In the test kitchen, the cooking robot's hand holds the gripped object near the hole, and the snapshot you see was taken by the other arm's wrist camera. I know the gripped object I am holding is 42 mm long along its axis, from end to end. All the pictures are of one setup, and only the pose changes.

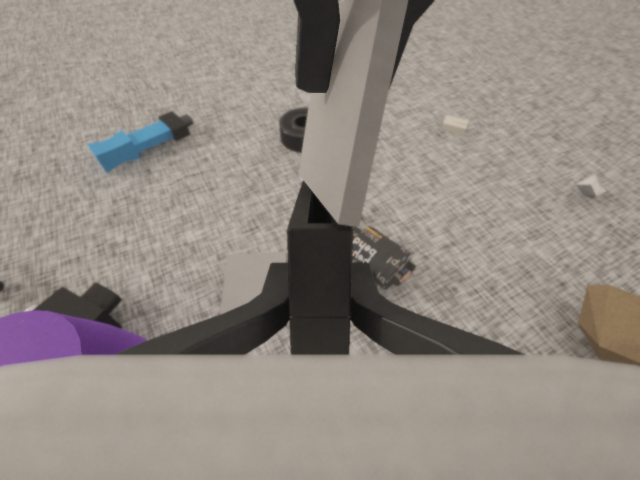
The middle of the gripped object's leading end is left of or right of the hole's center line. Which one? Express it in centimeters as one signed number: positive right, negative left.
0.00
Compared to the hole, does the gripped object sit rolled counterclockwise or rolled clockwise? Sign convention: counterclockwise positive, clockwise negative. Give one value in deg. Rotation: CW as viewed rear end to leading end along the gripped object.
11
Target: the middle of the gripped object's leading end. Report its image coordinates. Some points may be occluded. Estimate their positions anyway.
(320, 193)
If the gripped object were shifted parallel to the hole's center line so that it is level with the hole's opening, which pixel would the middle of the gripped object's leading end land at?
(320, 199)
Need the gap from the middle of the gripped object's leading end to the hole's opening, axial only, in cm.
0.16 cm

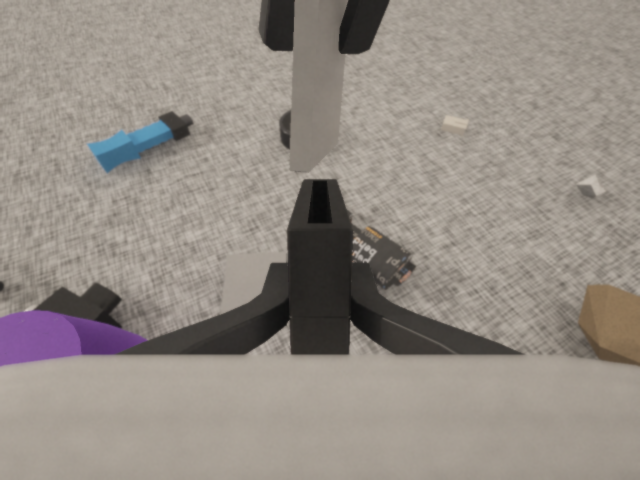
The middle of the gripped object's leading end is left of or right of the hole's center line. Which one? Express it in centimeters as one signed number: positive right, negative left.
0.01
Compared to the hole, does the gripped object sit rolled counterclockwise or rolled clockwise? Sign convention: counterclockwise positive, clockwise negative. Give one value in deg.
-8
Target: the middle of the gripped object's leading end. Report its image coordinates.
(320, 153)
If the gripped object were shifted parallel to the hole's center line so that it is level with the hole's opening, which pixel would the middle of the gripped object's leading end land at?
(320, 193)
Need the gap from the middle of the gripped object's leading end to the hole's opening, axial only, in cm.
1.07 cm

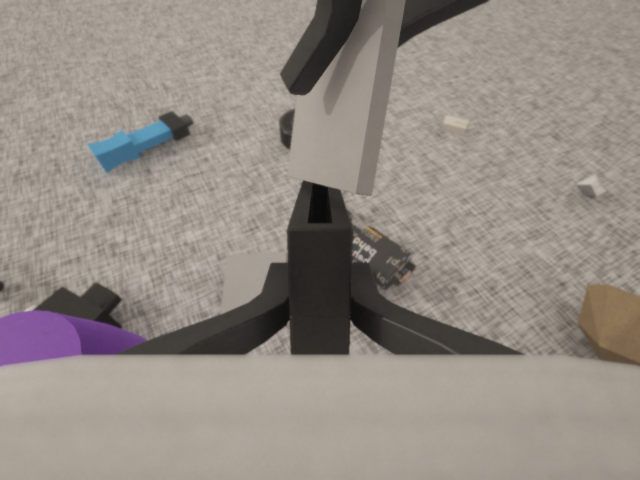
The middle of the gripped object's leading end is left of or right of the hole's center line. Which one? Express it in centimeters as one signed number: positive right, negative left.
-0.02
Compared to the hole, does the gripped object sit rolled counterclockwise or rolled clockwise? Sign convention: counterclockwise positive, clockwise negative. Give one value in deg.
20
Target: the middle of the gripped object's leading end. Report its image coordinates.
(319, 183)
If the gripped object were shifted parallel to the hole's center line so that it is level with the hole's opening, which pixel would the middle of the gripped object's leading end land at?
(319, 190)
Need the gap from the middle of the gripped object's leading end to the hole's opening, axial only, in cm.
0.20 cm

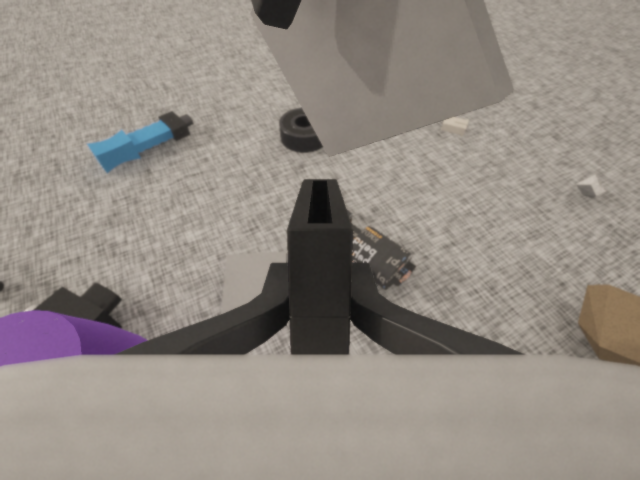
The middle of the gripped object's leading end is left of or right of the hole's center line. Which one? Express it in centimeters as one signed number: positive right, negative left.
1.76
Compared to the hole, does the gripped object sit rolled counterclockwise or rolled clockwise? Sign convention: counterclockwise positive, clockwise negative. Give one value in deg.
31
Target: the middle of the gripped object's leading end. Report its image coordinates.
(393, 134)
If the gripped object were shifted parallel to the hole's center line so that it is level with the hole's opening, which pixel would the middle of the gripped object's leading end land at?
(389, 202)
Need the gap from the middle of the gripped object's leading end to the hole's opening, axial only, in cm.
1.59 cm

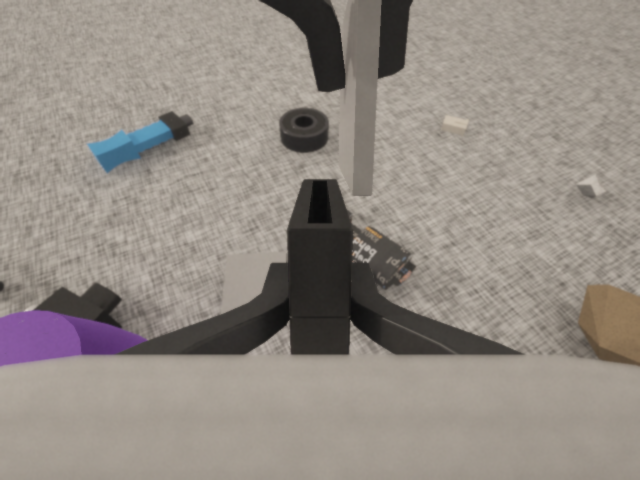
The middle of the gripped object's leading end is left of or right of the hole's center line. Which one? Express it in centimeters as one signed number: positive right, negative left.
0.83
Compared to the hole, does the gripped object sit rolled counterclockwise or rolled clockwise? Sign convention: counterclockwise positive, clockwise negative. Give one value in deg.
0
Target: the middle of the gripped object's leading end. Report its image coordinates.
(350, 177)
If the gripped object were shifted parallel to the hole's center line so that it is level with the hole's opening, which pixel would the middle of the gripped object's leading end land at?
(350, 192)
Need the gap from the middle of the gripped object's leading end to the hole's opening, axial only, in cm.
0.41 cm
